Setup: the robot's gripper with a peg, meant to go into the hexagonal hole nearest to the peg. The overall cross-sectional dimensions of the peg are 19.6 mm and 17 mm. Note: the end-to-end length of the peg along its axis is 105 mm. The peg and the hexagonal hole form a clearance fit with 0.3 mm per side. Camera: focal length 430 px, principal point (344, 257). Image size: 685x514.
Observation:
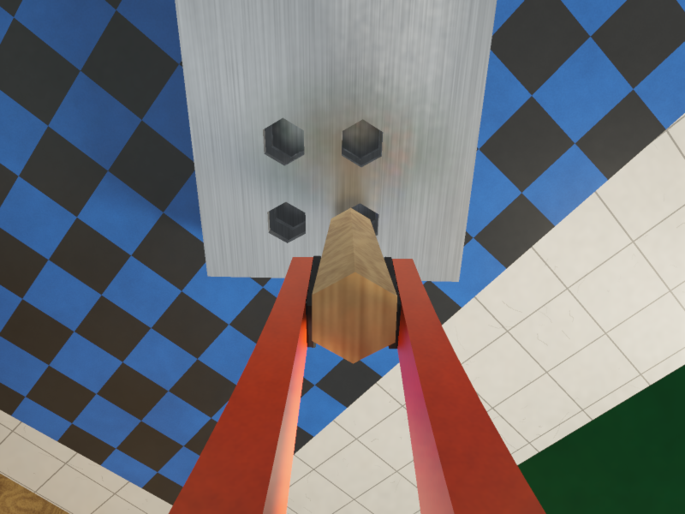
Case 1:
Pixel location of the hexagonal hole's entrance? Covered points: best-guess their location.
(359, 224)
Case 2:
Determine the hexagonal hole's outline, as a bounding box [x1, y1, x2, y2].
[340, 204, 378, 243]
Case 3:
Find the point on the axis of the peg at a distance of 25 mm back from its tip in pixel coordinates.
(350, 241)
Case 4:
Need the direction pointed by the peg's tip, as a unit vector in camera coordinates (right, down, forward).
[0.01, -0.23, 0.97]
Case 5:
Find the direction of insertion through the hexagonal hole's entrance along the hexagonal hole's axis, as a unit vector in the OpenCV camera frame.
[0.01, -0.39, 0.92]
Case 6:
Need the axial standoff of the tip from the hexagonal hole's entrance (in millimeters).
12
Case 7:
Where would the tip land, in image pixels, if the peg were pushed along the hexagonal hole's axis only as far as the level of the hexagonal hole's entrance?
(350, 221)
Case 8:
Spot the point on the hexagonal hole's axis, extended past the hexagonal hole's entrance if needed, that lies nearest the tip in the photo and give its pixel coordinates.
(359, 233)
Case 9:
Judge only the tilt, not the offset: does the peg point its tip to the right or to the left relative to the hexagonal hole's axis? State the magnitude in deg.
1° left
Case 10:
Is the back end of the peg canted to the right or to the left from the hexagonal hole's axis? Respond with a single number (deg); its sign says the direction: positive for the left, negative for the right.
-1
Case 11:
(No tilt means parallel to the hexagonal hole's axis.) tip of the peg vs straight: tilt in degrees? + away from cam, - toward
+10°
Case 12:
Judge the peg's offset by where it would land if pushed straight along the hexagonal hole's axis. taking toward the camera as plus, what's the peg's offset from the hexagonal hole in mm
+1 mm
